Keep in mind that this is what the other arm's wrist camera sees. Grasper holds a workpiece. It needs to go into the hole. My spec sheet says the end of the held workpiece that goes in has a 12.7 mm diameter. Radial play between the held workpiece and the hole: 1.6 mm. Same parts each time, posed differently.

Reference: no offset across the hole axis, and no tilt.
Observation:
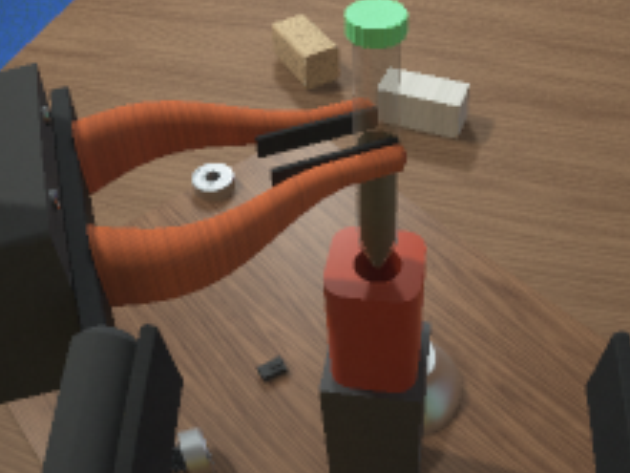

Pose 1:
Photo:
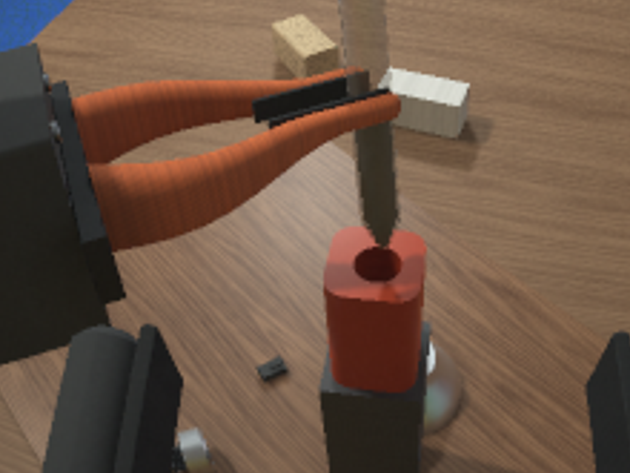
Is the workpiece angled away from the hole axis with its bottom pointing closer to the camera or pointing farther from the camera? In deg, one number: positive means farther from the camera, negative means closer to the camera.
-11

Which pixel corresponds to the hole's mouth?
[377, 264]

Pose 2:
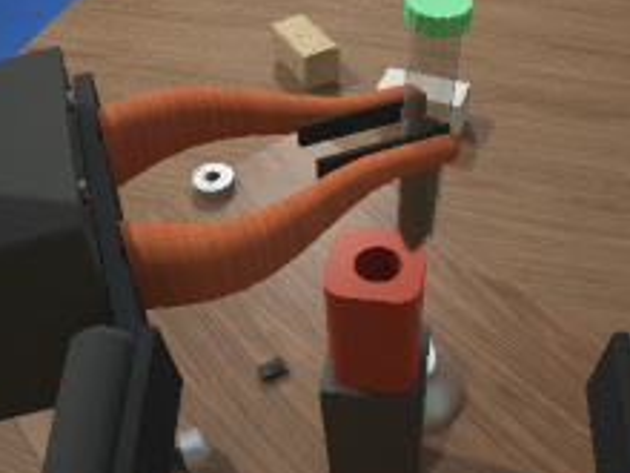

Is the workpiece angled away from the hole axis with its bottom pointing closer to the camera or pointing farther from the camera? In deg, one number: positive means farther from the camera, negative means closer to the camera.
5

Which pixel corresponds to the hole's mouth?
[377, 264]

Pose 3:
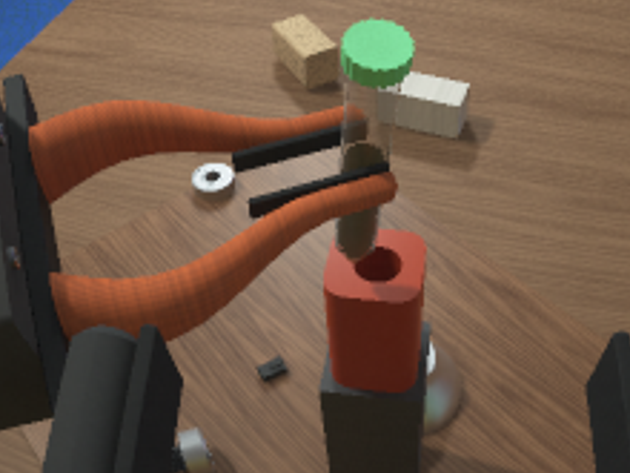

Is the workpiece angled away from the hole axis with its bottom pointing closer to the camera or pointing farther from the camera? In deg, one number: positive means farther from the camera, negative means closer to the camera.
12

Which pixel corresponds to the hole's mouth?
[377, 264]

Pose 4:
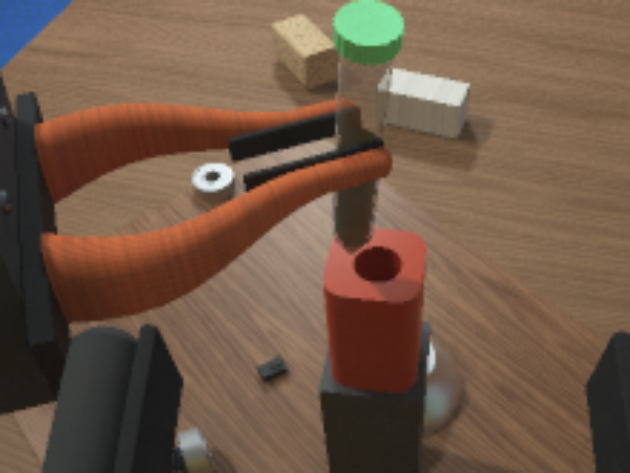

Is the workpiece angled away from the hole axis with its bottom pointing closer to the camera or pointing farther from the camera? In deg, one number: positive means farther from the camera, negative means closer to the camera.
10

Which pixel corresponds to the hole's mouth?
[377, 264]

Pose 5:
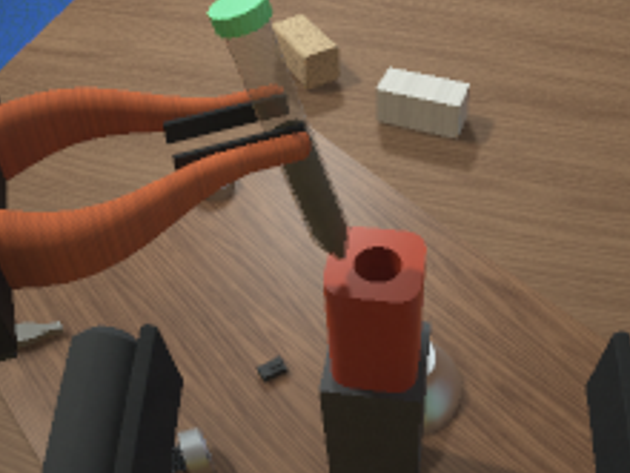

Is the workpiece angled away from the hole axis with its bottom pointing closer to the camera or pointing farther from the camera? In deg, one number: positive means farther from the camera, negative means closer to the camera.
-3

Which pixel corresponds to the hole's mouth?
[377, 264]

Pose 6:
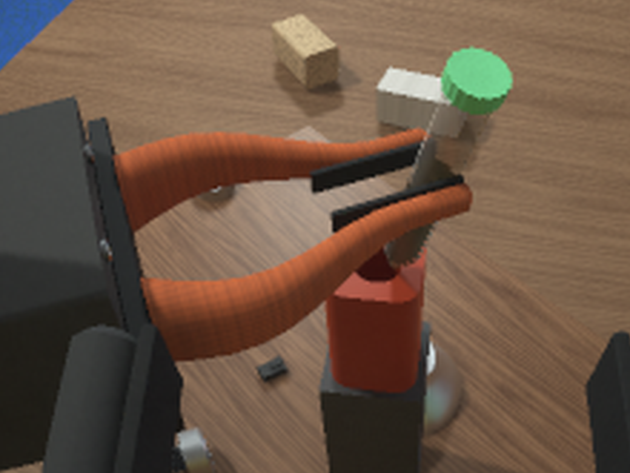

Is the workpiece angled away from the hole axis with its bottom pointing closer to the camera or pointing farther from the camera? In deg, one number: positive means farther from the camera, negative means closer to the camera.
13

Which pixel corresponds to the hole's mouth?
[377, 264]

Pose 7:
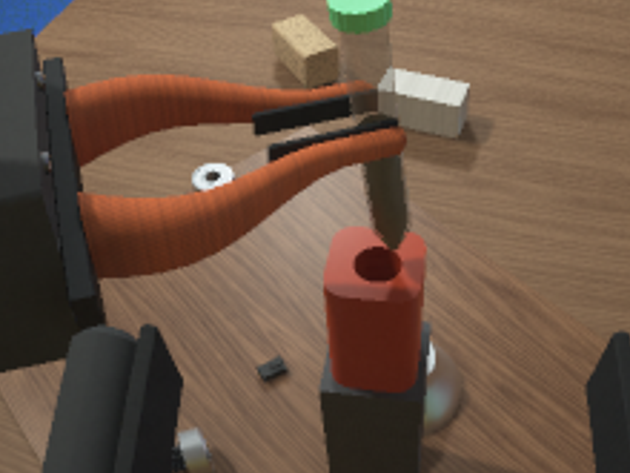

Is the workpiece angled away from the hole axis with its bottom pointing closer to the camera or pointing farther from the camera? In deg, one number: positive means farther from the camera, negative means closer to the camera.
2

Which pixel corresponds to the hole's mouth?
[377, 264]
